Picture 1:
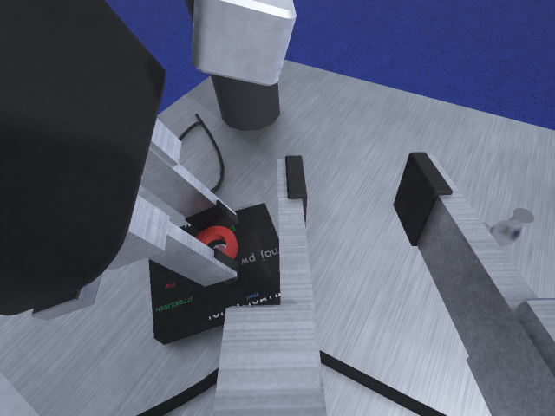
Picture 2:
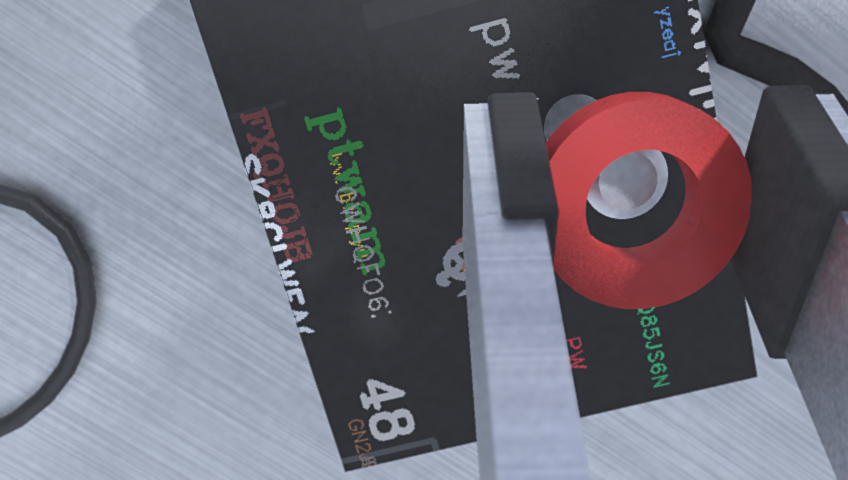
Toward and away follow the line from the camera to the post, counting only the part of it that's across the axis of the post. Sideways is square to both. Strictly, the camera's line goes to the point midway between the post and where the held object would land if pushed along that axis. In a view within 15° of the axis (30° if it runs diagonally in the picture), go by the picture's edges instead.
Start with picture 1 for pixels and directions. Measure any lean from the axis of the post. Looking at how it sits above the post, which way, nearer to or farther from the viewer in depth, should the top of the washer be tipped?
Away from the viewer

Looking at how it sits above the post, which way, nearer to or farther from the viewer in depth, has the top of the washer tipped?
Toward the viewer

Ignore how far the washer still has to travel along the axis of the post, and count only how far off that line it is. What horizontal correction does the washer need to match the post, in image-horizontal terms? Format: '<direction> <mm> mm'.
right 1.5 mm
